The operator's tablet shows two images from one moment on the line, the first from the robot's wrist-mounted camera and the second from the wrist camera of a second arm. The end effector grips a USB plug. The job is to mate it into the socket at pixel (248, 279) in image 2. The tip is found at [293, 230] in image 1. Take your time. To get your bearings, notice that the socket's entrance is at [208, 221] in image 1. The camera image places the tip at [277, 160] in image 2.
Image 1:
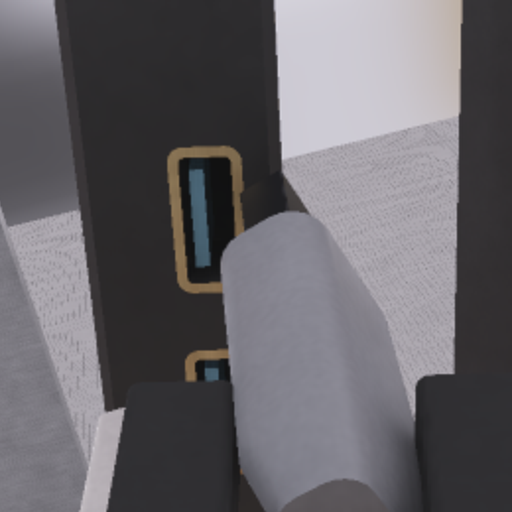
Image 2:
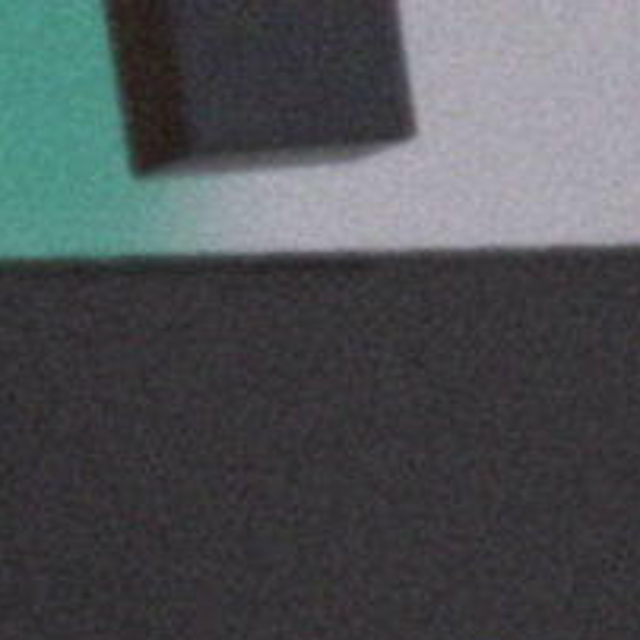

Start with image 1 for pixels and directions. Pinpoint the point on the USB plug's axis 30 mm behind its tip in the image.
[328, 418]

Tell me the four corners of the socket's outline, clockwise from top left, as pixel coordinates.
[177, 158], [230, 156], [238, 281], [187, 283]

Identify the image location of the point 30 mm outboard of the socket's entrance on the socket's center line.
[194, 353]

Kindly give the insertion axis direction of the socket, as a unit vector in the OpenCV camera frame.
[-0.06, -0.50, 0.87]

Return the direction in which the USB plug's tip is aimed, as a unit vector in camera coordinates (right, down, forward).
[-0.13, -0.62, 0.78]

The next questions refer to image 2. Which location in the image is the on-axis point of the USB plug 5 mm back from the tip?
[257, 38]

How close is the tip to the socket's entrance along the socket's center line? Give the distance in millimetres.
3.3 mm

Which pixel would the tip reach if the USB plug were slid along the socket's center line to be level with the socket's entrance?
[278, 241]

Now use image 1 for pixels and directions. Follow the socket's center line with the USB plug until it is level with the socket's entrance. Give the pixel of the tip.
[292, 218]

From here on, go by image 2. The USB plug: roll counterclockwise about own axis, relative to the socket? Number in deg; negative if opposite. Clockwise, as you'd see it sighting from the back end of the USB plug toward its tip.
29.0

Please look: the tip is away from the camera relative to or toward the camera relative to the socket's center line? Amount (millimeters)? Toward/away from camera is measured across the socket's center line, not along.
Toward, 7.8 mm

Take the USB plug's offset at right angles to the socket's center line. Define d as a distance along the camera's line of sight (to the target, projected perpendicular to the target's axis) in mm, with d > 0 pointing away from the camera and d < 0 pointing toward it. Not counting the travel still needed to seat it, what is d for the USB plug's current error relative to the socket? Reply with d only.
-7.8

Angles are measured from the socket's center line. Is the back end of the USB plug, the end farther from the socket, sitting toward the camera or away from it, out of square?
Toward the camera

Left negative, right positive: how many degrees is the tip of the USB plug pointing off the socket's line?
7.9°

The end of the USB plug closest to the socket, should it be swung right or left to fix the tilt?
It should be swung left.

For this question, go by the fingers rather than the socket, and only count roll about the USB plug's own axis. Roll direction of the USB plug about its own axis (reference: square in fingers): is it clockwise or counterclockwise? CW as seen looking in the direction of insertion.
Counterclockwise
